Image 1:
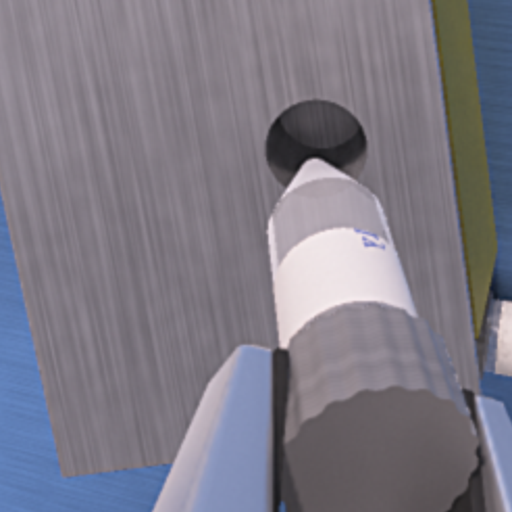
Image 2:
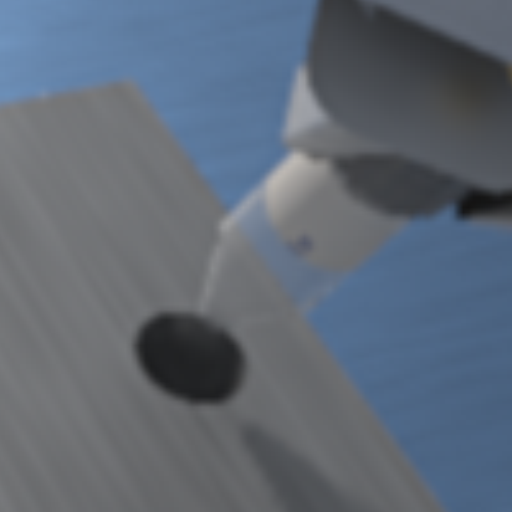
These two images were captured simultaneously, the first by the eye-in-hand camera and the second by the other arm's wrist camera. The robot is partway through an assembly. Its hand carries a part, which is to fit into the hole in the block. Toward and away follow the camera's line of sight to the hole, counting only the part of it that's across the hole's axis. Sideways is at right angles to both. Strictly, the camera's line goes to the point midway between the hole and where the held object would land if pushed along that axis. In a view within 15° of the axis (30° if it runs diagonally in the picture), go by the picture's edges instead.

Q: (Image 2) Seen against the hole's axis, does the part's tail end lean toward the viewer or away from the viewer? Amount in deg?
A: toward, 1°

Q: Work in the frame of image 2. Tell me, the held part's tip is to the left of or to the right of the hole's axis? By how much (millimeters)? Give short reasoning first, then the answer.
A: Tip at x=212, y=316, hole at x=191, y=357
Gap along the axis ≈ 8.7 mm
Pushed straight in, it lands at x=191, y=357
Its miss has a component of 0.6 px to the right
Scale that way ≈ 7.47 px/mm
Offset = 0.6 / 7.47 = 0.1 mm
So: right, 0.1 mm

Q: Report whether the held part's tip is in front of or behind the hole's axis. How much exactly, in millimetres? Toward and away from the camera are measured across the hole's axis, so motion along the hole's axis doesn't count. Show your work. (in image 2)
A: Image 2: tip at x=212, y=316, hole at x=191, y=357
Image 1: tip at x=314, y=170, hole at x=316, y=149
Let g be the gap along the axis, d the offset away from image 2's camera, and s the offset to the right in image 2
s ≈ 0.1 mm
In image 2 it looks 6.0 mm out along the axis: 0.7 g + 0.72 d = 6.0
In image 1 it looks 3.1 mm out along the axis: 0.35 g - 0.75 d + 0.56 s = 3.1
Solving: g = 8.6 mm, d = 0.0 mm
So: 0.0 mm

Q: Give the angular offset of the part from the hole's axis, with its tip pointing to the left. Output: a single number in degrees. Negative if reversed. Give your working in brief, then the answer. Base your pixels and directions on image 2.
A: Tip at x=212, y=316
30 mm back along its center line: x=341, y=195
If it were straight, that would be at x=290, y=159
The difference has a component of 61.5 px to the right
At about 8.25 px/mm, that's 61.5 / 8.25 = 7.5 mm
Its tail end leans asin(7.5 / 30) = 14° that way, so its tip points to the left
So: 14
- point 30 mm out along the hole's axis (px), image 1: x=305, y=234
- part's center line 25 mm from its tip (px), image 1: x=338, y=283
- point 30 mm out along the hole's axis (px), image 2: x=266, y=207
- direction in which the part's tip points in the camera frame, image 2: [-0.50, 0.53, 0.69]
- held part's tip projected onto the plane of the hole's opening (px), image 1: x=316, y=149
